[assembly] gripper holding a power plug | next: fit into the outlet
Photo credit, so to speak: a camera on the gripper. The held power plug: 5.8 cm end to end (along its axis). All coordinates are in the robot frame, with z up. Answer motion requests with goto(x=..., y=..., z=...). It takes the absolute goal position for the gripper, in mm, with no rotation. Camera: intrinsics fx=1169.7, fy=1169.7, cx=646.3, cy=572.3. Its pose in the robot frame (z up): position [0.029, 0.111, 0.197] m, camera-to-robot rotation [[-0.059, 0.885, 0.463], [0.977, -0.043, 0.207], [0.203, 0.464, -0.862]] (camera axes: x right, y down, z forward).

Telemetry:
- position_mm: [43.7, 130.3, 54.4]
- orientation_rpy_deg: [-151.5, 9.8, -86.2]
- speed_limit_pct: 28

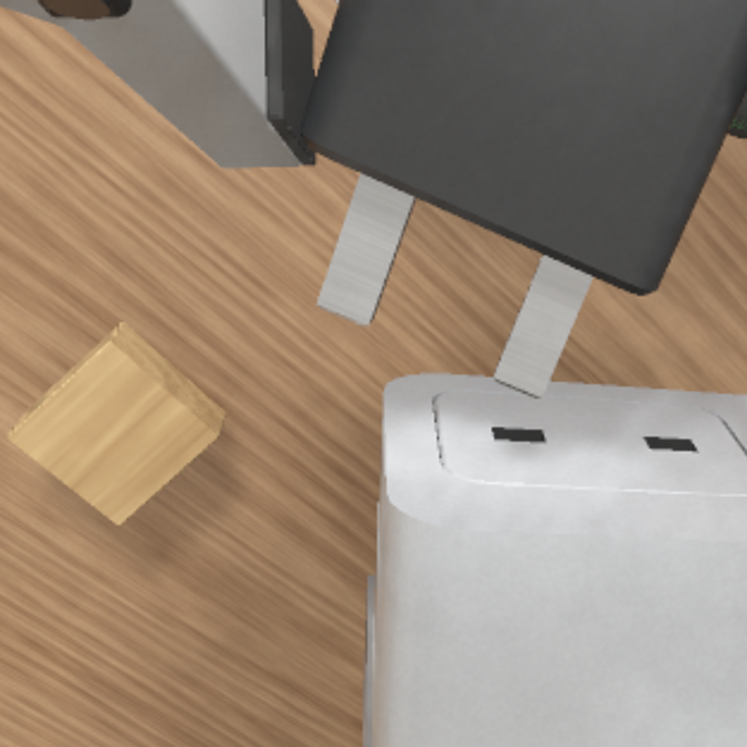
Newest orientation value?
[-151.5, 9.8, -86.2]
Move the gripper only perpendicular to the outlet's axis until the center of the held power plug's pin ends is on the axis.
goto(x=45.7, y=154.6, z=40.5)
